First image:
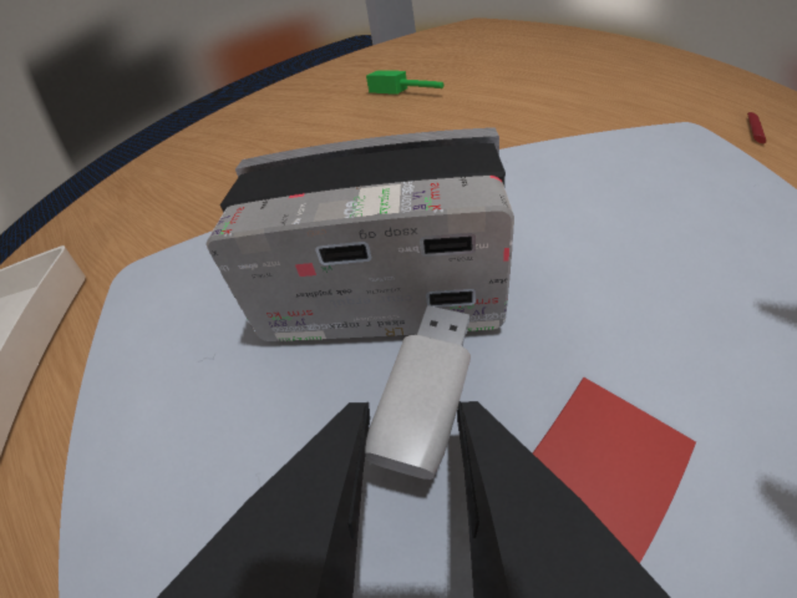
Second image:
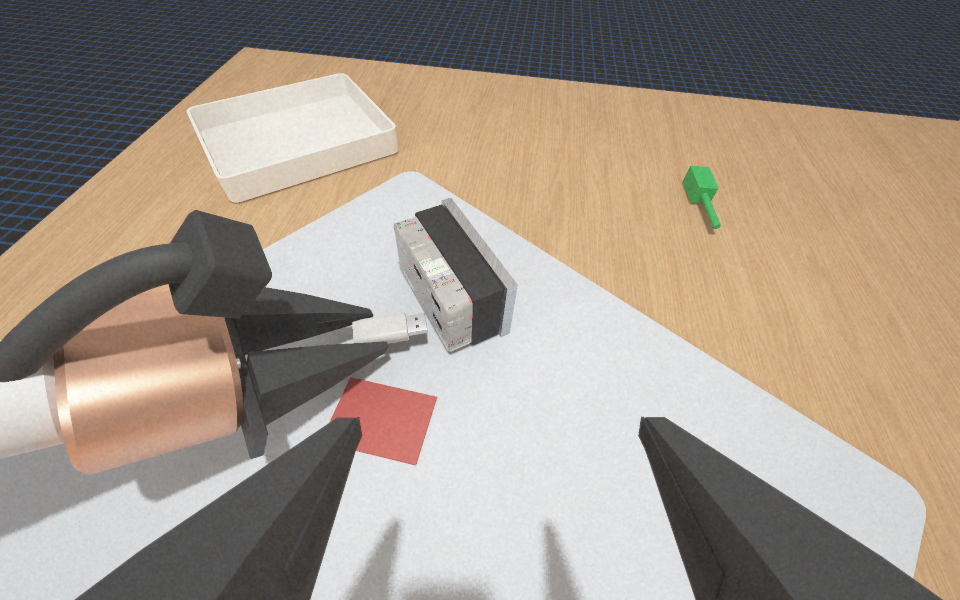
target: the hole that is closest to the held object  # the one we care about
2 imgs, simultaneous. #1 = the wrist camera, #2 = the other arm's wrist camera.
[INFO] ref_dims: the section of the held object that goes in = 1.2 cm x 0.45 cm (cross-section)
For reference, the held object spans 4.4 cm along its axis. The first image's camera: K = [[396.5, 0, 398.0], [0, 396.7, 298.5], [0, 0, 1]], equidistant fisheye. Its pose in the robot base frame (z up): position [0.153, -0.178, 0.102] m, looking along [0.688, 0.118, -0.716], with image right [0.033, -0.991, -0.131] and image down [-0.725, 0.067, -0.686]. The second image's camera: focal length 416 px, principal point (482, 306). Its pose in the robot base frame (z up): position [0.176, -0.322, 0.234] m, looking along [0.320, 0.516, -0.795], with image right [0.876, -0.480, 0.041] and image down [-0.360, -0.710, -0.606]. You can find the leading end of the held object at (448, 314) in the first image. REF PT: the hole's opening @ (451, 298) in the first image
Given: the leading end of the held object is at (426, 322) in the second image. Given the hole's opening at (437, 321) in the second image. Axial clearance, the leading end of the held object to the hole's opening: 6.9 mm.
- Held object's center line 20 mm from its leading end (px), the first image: (428, 376)
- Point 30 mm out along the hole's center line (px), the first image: (457, 389)
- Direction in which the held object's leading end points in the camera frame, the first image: [0.31, -0.73, 0.60]
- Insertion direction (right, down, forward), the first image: [0.03, -0.73, 0.69]
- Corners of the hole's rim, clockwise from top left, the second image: (432, 311), (441, 326), (441, 330), (433, 316)
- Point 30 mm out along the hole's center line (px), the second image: (392, 339)
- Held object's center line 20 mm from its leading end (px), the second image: (394, 328)
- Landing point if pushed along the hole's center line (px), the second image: (436, 318)
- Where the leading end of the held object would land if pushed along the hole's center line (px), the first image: (446, 296)
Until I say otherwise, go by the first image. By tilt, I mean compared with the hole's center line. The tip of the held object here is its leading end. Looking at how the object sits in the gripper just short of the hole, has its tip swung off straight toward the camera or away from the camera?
Its tip has swung 2° toward the camera.
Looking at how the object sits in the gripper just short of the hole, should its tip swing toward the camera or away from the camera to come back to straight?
Its tip should swing 2° away from the camera.
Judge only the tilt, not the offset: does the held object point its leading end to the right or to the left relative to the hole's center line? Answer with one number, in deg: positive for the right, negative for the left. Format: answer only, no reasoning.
17
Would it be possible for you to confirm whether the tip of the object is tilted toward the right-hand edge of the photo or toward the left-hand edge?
It is tilted toward the right-hand edge.
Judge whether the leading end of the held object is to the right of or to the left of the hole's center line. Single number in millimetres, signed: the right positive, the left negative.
-1
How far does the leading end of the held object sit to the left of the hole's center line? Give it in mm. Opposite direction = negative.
1
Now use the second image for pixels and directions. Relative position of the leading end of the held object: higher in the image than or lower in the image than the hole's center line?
Higher
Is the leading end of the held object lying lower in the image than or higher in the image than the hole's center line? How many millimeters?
2 mm higher
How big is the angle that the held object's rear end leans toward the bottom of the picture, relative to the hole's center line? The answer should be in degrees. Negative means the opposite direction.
-13
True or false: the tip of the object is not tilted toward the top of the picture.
True
